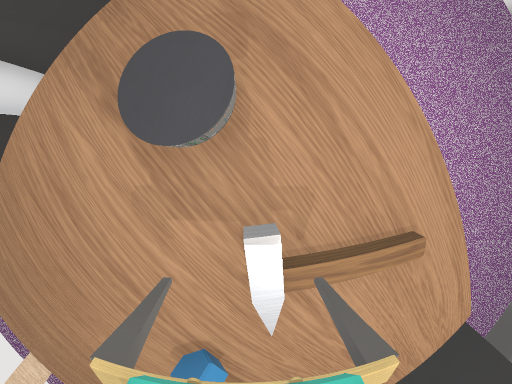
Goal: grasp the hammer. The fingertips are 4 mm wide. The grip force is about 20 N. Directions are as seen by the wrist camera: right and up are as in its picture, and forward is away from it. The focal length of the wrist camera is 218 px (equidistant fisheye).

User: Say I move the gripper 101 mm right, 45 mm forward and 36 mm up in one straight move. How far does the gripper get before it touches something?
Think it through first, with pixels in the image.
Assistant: Path of the gripper's tip: [243, 282] to [355, 221]
Height above the table: 44 mm to 0 mm
After 59 mm, a finger hits the hammer at [245, 250].
Answer: About 59 mm
